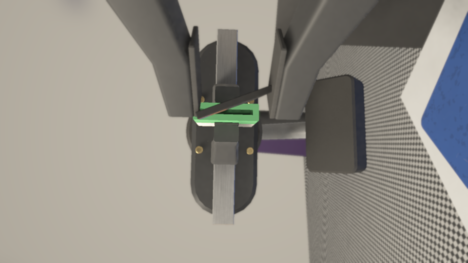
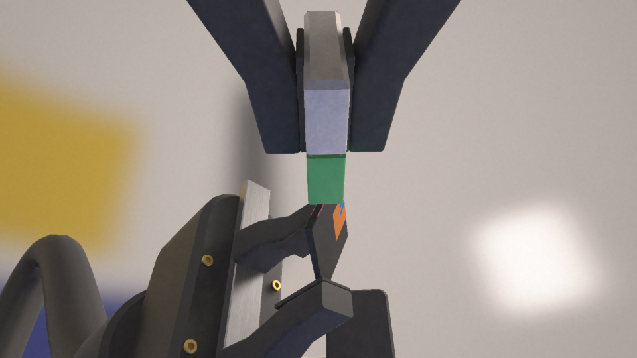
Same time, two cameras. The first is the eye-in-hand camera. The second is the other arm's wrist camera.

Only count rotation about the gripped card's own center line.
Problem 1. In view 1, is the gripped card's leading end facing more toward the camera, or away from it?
Away
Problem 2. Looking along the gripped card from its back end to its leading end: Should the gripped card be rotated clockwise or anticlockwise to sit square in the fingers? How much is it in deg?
Clockwise, 21°
